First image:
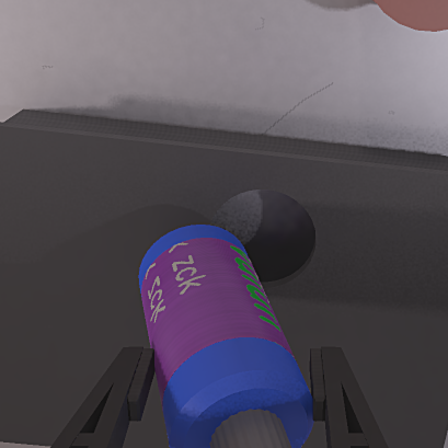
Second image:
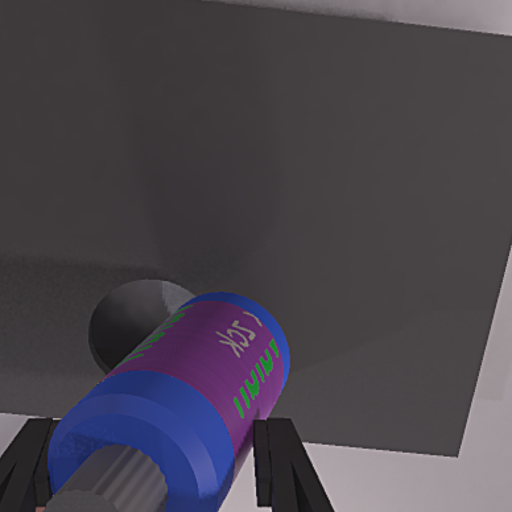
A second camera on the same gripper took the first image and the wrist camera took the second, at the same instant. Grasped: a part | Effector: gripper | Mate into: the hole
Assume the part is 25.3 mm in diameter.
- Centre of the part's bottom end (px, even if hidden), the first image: x=193, y=268
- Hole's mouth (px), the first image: x=262, y=240
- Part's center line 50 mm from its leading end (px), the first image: x=244, y=428
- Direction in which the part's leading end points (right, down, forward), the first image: [-0.28, -0.44, 0.85]
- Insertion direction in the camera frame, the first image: [0.00, -0.34, 0.94]
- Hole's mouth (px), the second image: x=151, y=337
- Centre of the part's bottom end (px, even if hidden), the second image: x=228, y=351
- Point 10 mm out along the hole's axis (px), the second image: x=147, y=361
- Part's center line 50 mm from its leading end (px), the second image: x=130, y=479
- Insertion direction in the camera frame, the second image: [0.00, -0.34, 0.94]
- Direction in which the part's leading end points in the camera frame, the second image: [0.28, -0.21, 0.94]
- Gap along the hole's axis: 10.3 mm
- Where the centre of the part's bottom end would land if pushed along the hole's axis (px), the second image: x=227, y=327
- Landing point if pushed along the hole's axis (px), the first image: x=198, y=249
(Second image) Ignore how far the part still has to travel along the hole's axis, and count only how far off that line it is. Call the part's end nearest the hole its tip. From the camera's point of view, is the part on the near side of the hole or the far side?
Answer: The near side.
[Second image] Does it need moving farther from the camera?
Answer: Yes.
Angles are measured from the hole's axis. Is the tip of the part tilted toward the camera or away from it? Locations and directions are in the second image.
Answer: away
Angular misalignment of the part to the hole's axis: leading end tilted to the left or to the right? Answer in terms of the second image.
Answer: Right
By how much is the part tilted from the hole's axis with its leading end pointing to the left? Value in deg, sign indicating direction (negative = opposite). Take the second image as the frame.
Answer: -17
